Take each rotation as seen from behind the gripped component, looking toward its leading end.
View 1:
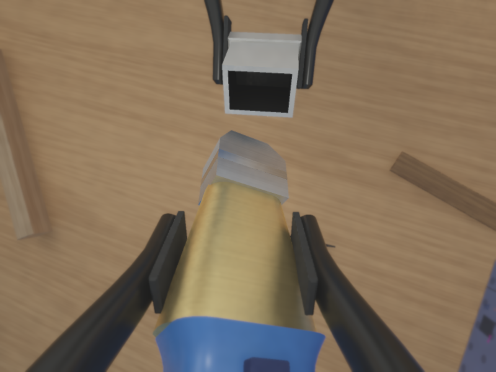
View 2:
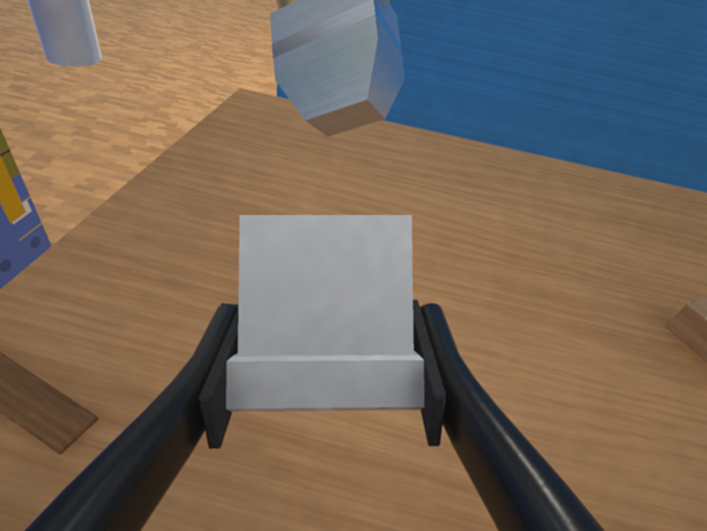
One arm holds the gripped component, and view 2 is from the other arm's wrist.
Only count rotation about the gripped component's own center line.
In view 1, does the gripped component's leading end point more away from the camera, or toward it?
away
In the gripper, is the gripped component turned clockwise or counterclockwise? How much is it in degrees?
26° clockwise
